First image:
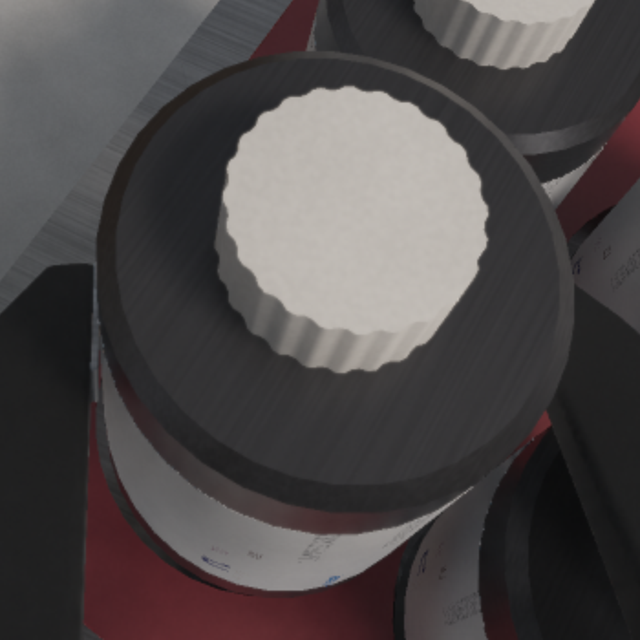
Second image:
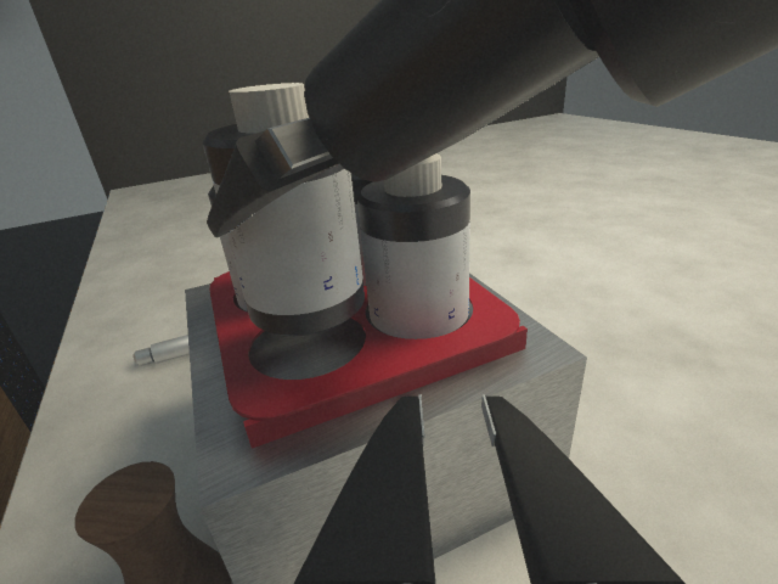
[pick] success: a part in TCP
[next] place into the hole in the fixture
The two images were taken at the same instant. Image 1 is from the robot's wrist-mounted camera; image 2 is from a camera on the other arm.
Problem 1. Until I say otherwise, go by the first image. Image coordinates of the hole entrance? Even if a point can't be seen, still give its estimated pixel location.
(253, 419)

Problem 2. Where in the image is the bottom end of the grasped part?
(266, 420)

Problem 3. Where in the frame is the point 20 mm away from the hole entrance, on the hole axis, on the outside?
(265, 387)

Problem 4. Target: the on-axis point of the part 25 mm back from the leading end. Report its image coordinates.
(285, 375)

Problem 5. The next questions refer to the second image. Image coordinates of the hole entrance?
(307, 340)

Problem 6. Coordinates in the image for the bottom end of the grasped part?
(308, 305)

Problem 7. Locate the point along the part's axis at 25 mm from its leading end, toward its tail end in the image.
(297, 250)

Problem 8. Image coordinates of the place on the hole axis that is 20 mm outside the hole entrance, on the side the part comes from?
(299, 301)

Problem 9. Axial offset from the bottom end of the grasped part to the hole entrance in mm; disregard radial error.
19 mm

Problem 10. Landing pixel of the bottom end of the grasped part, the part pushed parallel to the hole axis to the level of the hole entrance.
(315, 343)

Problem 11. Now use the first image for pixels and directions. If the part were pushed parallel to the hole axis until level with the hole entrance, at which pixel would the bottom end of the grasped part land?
(255, 448)

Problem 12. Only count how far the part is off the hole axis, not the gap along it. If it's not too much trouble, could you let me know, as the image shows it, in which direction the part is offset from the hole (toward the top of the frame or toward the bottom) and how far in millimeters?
Toward the bottom of the frame, 5 mm

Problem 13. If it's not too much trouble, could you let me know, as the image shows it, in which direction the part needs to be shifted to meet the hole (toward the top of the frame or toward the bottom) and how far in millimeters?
Toward the top of the frame, 5 mm
